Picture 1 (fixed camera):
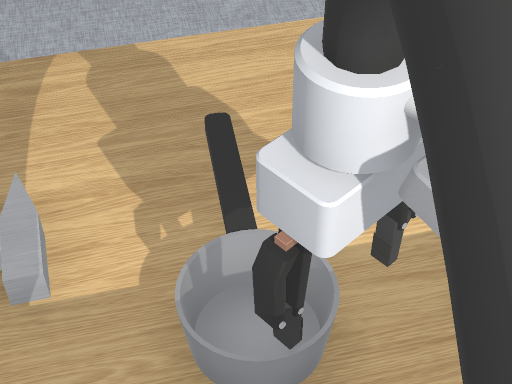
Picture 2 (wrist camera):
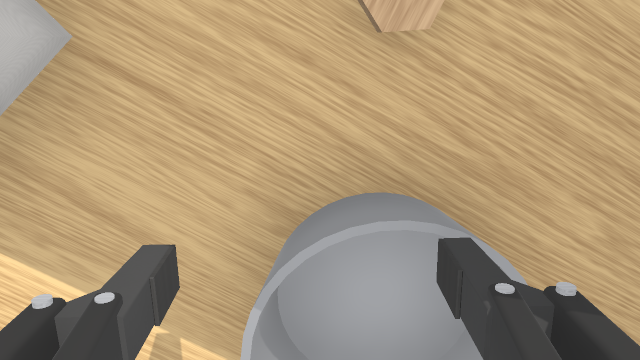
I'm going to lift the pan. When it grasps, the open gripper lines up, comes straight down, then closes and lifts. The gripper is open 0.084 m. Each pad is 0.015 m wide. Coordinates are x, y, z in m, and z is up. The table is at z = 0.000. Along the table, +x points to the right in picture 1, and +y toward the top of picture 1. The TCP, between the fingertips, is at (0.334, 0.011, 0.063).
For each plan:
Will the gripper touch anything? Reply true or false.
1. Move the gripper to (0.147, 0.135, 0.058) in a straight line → false
